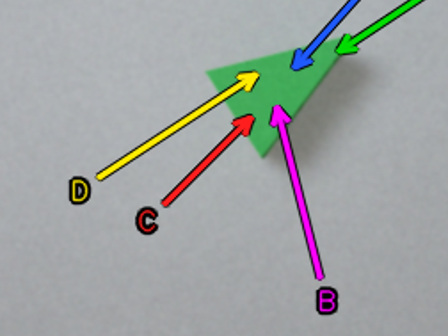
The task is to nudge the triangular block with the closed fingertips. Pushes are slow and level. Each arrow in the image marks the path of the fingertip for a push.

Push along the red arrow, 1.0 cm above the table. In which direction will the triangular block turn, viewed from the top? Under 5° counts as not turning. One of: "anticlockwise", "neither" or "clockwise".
neither
